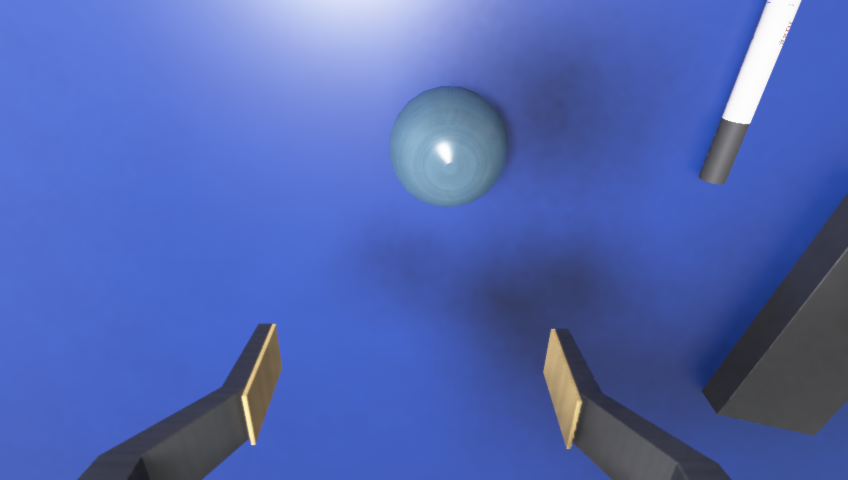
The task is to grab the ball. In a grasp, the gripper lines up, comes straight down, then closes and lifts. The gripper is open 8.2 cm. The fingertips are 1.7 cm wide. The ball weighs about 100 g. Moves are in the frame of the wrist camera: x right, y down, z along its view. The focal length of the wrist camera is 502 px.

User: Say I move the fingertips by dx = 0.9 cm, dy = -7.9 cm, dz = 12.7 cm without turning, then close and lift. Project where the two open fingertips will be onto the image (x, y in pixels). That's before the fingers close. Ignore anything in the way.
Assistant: [361, 157] and [507, 160]

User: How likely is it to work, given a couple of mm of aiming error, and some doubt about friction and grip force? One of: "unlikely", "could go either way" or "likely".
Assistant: could go either way
